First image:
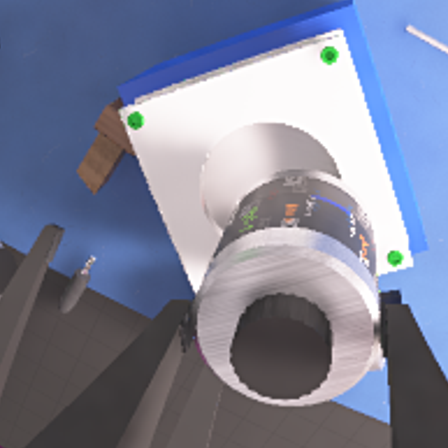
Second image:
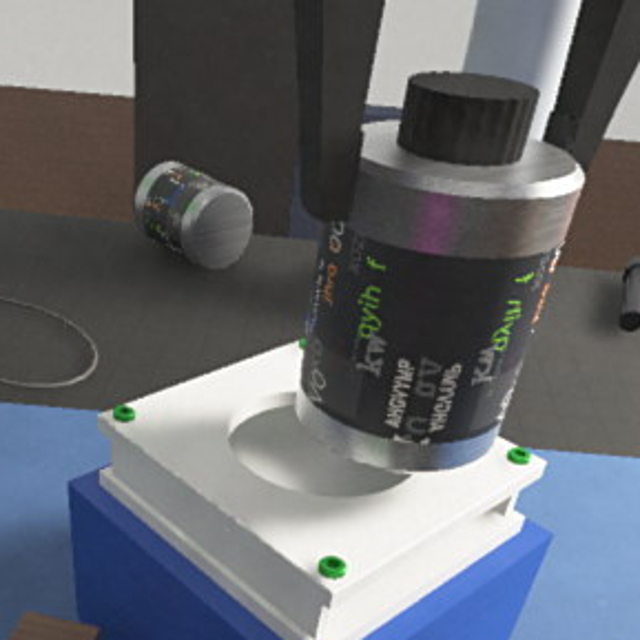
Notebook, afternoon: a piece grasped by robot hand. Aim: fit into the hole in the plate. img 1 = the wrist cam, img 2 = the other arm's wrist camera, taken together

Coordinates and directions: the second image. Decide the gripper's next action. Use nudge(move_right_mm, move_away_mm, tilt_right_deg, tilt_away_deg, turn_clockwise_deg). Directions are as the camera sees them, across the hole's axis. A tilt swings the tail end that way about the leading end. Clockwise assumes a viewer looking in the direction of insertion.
nudge(-17.2, 2.9, 0, 0, 0)
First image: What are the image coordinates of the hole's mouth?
(270, 192)
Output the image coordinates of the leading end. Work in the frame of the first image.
(301, 236)
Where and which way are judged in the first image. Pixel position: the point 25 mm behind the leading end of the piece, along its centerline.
(296, 267)
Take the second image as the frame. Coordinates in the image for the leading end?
(393, 420)
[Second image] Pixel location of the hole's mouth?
(323, 438)
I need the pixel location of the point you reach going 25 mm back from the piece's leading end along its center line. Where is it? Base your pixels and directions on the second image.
(414, 332)
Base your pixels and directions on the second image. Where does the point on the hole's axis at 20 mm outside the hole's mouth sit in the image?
(334, 374)
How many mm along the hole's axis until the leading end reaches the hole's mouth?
11.0 mm
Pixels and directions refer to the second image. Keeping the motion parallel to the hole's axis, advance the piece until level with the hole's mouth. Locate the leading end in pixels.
(385, 455)
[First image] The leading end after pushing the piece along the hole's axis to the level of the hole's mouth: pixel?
(303, 224)
